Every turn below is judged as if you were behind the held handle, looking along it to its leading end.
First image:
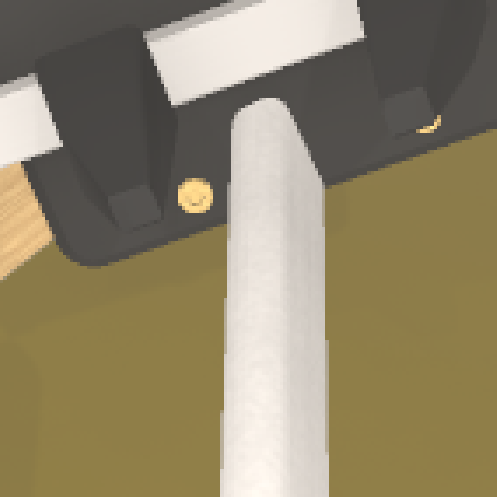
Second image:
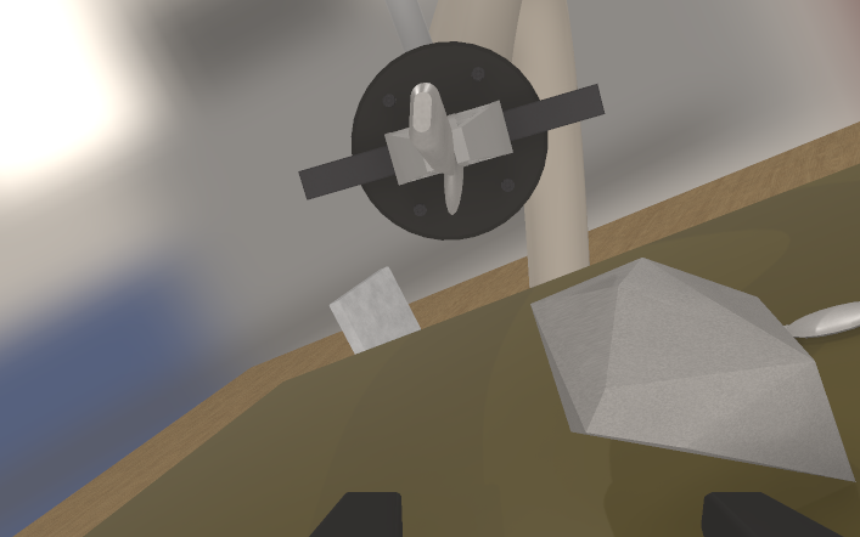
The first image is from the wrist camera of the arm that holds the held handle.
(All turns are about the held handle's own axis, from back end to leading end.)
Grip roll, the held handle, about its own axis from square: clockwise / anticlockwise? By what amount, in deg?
Anticlockwise, 18 deg
